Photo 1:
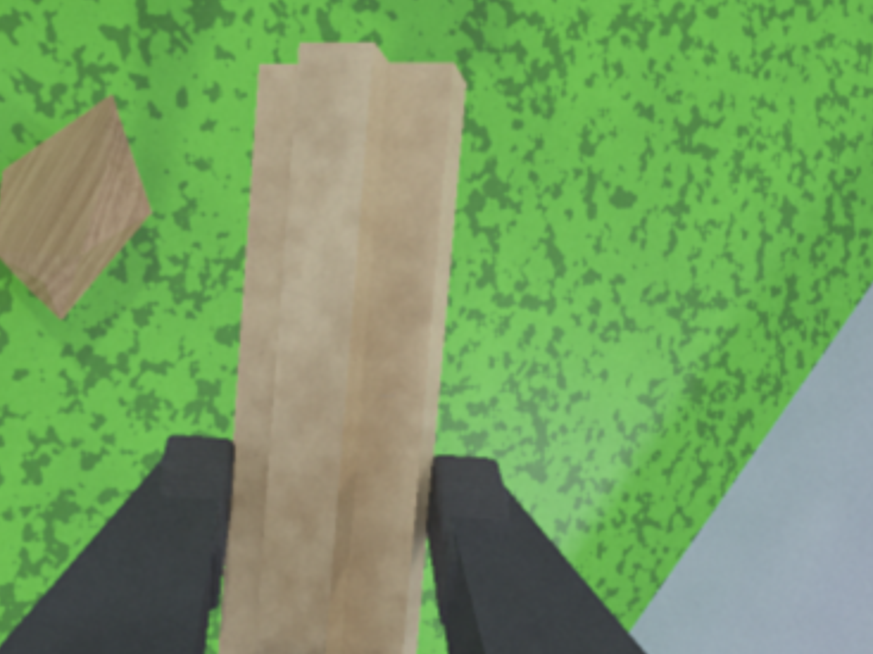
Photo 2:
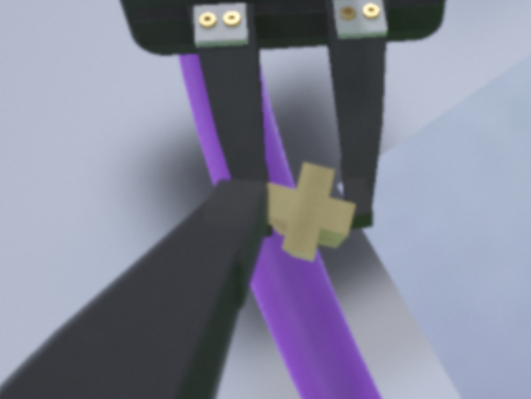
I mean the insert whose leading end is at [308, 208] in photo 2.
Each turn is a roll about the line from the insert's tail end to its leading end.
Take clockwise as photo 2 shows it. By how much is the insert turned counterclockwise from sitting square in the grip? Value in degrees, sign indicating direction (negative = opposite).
-19

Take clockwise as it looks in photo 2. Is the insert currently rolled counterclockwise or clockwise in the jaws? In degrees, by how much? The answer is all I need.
19 deg clockwise

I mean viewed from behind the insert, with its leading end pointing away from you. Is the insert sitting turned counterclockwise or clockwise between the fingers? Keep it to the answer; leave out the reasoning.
counterclockwise
